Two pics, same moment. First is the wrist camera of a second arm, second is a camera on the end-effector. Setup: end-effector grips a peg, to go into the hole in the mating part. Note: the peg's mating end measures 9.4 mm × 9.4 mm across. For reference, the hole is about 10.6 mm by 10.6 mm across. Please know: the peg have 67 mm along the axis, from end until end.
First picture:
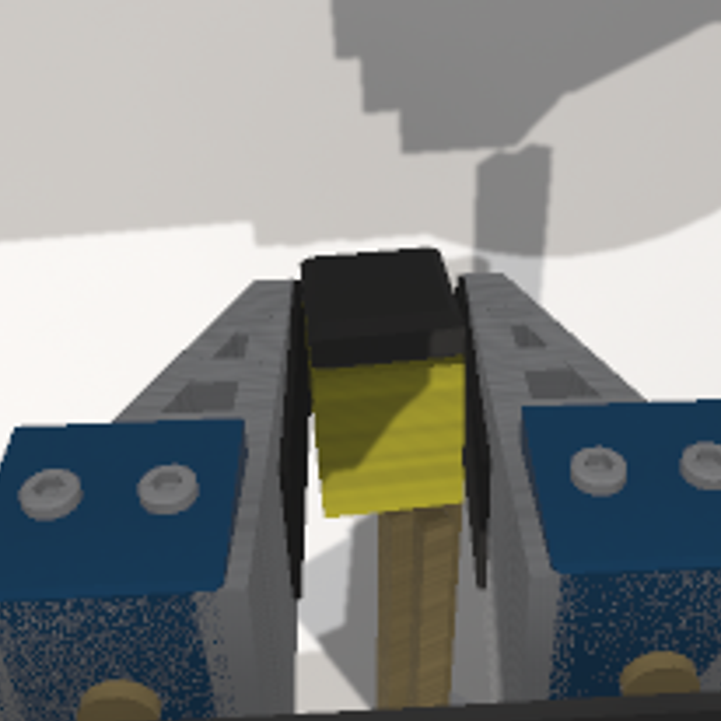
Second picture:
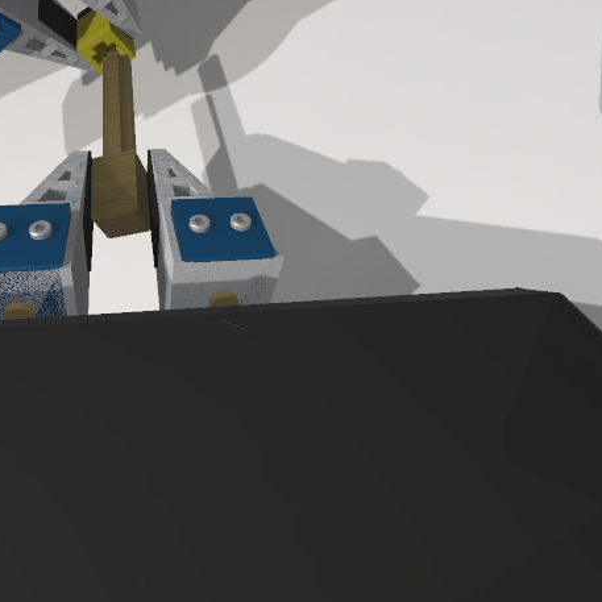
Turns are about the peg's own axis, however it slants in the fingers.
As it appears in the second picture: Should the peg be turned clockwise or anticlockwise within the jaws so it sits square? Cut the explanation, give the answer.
Clockwise
